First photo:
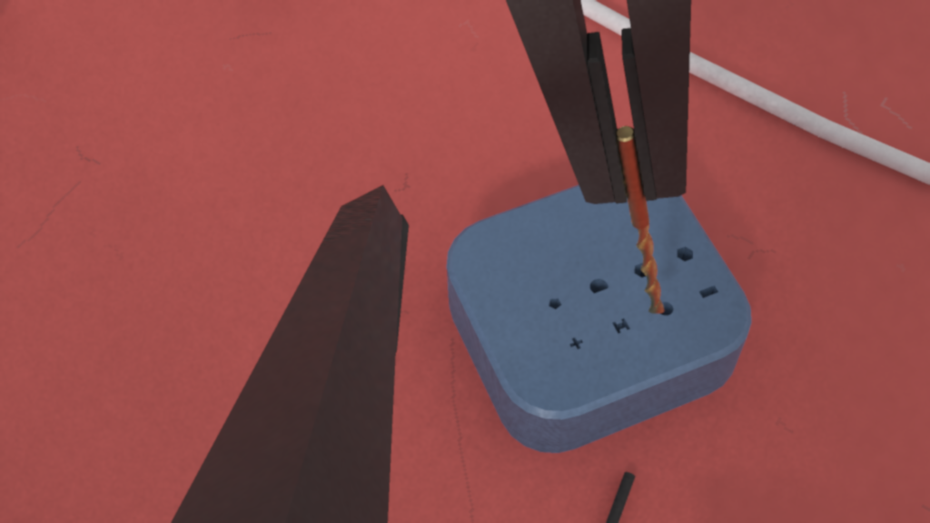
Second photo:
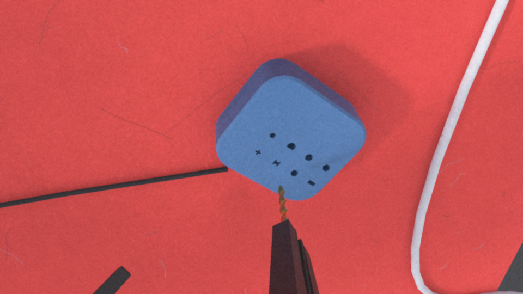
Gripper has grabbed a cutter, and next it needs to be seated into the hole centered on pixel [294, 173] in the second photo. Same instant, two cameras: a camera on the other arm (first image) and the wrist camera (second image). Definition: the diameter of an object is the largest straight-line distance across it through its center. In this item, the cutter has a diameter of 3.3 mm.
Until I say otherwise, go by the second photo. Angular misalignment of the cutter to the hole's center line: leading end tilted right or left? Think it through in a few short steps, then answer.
Leading end at (281, 188)
20 mm back along its center line: (283, 211)
If it were straight, that would be at (287, 218)
The difference has a component of 2.1 px left
At about 2.45 px/mm, that's 2.1 / 2.45 = 0.9 mm
Its rear end leans asin(0.9 / 20) = 3° that way, so its leading end points right
=> Right

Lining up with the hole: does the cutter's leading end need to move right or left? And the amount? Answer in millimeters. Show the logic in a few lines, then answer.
Leading end at (281, 188), hole at (294, 173)
Gap along the axis ≈ 10.7 mm
Pushed straight in, it lands at (278, 174)
Its miss has a component of 15.9 px left
Scale that way ≈ 2.15 px/mm
Offset = 15.9 / 2.15 = 7.4 mm
=> 7.4 mm right

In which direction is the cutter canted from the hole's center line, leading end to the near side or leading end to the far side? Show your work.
If it were straight, the cutter would be seen about 39° from end-on
It's seen about 28° from end-on
Its rear end leans 39 - 28 = 11° to the near side, so its leading end points to the far side
=> Far side

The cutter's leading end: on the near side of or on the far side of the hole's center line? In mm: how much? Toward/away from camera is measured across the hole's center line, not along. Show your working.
The second photo: leading end at (281, 188), hole at (294, 173)
The first photo: leading end at (656, 310), hole at (665, 308)
Let g be the gap along the axis, d the offset away from the second photo's camera, and s the offset to the right in the second photo
s ≈ -7.4 mm
In the second photo it looks 5.1 mm out along the axis: 0.61 g + 0.79 d + 0.02 s = 5.1
In the first photo it looks -1.7 mm across the axis (right is positive): 1.0 d = -1.7
Solving: g = 10.8 mm, d = -1.7 mm
=> 1.7 mm to the near side
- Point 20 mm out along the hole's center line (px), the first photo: (678, 259)
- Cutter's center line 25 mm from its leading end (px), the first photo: (644, 244)
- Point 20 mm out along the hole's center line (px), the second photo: (301, 200)
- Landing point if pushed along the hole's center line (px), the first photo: (650, 335)
